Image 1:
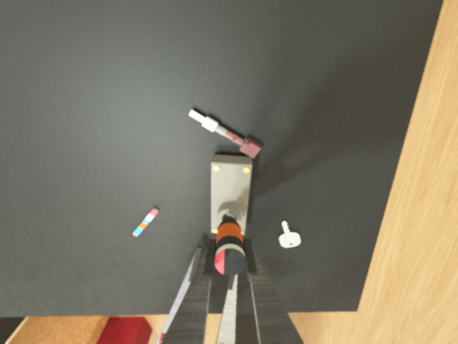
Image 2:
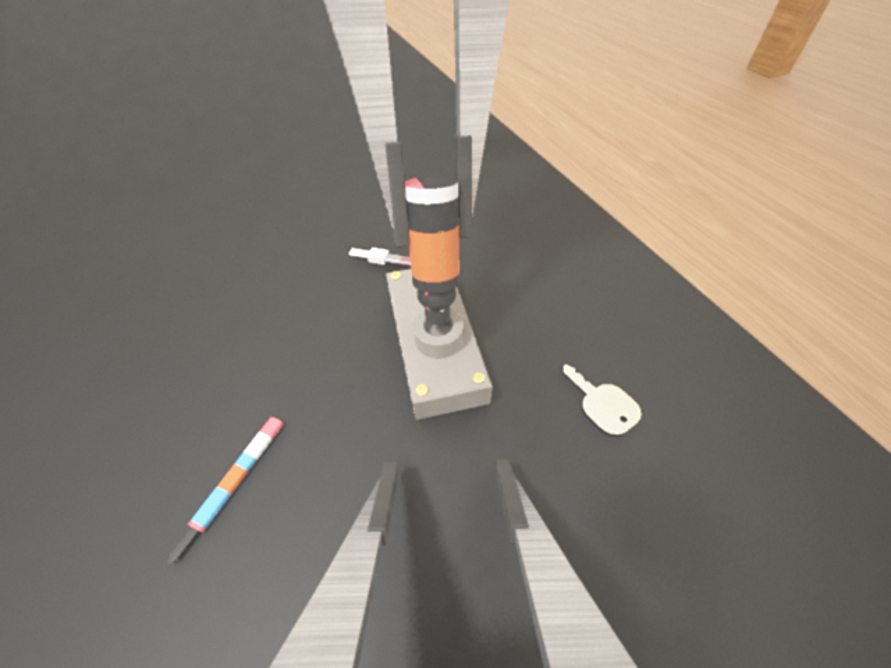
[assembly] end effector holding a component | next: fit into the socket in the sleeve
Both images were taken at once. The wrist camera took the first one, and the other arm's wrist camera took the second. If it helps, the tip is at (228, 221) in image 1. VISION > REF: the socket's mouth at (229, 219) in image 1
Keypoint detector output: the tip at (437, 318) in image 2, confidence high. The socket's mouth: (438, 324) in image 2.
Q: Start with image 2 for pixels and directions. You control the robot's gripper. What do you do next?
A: Tilt the component's tail end 18.1 deg nearer to the camera, pivoting on its tip. Then slide it straight in.
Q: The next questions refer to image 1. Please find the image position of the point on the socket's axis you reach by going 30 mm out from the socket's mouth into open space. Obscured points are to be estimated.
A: (227, 241)
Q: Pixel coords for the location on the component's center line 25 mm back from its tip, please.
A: (229, 233)
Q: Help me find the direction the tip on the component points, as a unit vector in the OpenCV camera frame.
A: [-0.02, -0.22, 0.98]
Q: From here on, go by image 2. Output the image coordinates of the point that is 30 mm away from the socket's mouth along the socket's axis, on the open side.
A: (436, 282)
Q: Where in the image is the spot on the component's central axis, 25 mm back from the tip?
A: (435, 273)
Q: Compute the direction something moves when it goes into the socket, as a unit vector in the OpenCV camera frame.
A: [0.02, 0.63, 0.78]
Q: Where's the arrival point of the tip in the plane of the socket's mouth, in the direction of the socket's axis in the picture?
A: (438, 323)
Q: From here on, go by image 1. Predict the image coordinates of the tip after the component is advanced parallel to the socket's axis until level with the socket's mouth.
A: (229, 218)
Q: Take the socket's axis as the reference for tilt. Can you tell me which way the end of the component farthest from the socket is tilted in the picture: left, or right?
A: Right
